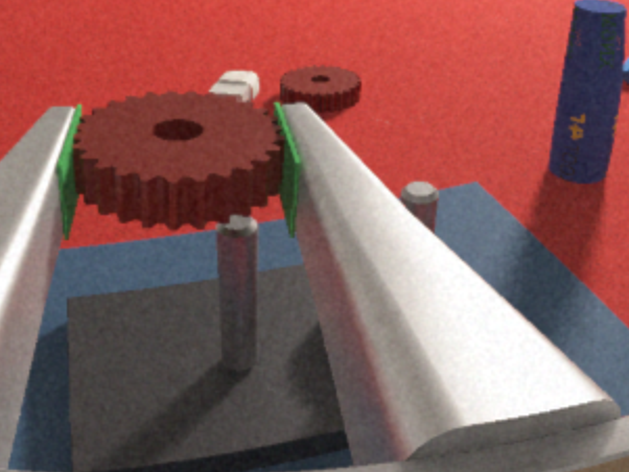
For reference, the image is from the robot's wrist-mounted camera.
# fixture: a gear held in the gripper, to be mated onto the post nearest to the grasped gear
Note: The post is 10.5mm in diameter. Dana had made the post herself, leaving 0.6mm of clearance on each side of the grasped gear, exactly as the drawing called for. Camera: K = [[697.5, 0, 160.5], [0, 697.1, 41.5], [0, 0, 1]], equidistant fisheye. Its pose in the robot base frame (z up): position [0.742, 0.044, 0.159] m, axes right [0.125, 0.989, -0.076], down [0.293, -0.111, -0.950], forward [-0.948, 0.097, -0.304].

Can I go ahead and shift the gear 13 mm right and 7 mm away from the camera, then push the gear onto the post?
Not yet. Tilt the gear's back end 3° left, pivoting on its lower end. Then make that move, and slide it straight on.

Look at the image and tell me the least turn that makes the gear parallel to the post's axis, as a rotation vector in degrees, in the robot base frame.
[3, 0, 0]

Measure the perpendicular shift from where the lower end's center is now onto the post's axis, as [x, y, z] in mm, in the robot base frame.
[-4.7, 14.2, 0.0]

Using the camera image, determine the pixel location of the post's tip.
[236, 221]

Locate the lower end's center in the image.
[178, 174]

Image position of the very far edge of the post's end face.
[235, 213]

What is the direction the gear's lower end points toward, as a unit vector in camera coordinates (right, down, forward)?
[0.02, 0.95, 0.30]

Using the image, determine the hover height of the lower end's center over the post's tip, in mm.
18

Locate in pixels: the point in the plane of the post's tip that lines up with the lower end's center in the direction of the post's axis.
[183, 239]

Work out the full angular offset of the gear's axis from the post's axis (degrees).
3
